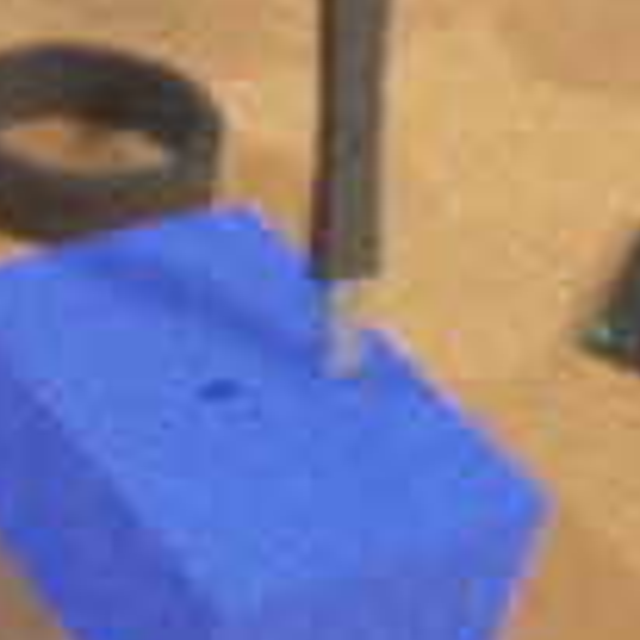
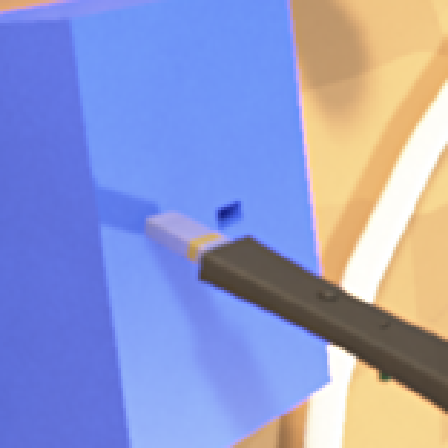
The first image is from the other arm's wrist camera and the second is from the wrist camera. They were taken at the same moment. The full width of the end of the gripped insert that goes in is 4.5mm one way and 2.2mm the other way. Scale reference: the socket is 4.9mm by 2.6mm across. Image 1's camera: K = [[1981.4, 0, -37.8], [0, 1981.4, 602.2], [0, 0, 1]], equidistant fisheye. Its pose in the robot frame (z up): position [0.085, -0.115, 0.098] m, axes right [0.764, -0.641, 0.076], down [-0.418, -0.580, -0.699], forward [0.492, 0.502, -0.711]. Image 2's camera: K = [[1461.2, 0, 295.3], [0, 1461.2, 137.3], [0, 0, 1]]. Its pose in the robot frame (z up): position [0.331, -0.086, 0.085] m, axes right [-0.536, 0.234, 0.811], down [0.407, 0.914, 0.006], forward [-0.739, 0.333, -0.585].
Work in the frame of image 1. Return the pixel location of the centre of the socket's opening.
(217, 390)

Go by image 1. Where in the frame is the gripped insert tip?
(338, 369)

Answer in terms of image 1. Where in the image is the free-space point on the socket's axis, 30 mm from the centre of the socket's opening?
(268, 137)

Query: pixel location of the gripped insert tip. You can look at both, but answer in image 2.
(158, 223)

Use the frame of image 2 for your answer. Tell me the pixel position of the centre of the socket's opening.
(229, 215)

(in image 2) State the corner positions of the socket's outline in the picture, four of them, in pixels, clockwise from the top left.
(215, 209), (240, 199), (243, 220), (218, 230)

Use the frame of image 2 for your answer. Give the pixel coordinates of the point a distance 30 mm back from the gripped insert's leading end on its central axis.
(370, 333)

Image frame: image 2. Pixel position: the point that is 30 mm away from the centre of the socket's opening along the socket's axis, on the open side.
(447, 225)

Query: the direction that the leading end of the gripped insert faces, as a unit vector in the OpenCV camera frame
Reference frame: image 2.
[-0.76, -0.34, 0.55]

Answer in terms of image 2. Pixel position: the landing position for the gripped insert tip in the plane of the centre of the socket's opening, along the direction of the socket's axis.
(154, 222)

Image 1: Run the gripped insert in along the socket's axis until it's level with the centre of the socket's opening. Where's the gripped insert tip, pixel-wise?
(337, 374)

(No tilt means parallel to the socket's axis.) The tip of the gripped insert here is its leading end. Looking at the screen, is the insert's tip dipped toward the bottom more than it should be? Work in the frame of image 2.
No

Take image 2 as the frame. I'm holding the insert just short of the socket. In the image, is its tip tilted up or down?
Up

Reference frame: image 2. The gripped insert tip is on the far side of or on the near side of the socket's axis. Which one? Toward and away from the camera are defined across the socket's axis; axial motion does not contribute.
near side

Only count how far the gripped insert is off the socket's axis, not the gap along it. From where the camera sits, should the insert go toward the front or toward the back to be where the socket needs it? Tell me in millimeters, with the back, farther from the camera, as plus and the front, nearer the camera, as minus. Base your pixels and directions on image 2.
+13.5 mm

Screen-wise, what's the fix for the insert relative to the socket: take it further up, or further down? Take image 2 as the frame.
Take it further up on the screen.

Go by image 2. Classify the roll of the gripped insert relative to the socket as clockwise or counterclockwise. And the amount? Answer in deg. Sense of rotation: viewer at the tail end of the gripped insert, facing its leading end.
Unclear from this view: probably between 24° clockwise and 5° counterclockwise. I'd look again from closer, or from another side.

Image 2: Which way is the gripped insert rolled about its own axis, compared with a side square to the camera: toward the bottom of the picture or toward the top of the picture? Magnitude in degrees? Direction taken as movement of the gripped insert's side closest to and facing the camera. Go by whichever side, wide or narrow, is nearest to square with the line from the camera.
Unclear from this view: somewhere between 18° down and 47° down. A closer look or another angle would help.

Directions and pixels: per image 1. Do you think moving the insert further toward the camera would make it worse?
No

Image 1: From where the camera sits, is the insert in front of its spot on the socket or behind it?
behind
